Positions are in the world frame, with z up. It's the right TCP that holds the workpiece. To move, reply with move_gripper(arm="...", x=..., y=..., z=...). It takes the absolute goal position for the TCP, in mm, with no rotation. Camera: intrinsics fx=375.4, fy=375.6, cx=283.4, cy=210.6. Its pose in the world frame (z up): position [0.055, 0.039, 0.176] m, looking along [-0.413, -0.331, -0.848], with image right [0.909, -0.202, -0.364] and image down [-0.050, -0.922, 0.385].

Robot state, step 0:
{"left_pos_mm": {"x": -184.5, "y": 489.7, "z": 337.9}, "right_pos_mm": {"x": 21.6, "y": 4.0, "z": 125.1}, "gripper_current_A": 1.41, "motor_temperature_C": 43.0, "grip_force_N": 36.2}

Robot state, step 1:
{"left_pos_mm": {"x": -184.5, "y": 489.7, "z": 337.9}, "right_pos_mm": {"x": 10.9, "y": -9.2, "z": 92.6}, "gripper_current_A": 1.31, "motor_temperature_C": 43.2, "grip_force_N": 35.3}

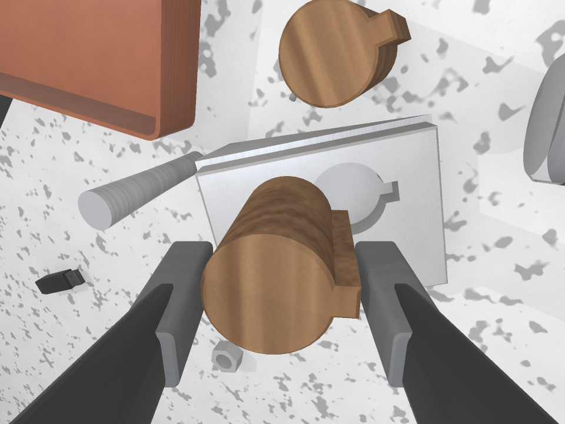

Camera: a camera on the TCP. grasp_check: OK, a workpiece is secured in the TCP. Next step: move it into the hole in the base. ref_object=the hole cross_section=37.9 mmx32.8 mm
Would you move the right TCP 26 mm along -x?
move_gripper(arm="right", x=-15.1, y=-9.2, z=92.6)
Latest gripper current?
1.31 A
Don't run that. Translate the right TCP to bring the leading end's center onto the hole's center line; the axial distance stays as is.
move_gripper(arm="right", x=33.8, y=-15.1, z=84.0)
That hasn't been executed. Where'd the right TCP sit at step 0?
{"x": 21.6, "y": 4.0, "z": 125.1}
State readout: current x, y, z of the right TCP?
{"x": 10.9, "y": -9.2, "z": 92.6}
